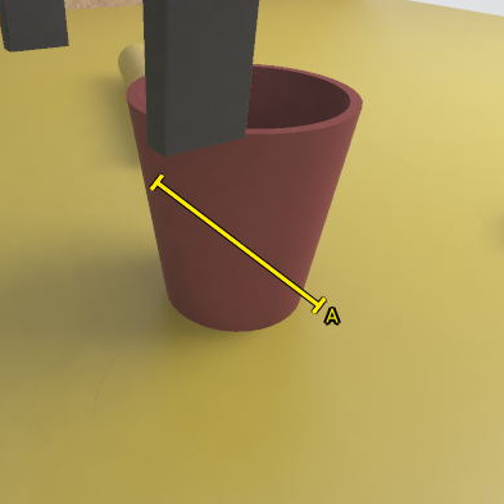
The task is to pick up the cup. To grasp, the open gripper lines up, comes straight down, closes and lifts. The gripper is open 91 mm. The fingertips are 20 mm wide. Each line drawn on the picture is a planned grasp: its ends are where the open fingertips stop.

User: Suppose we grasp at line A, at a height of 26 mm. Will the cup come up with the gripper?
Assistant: Yes.
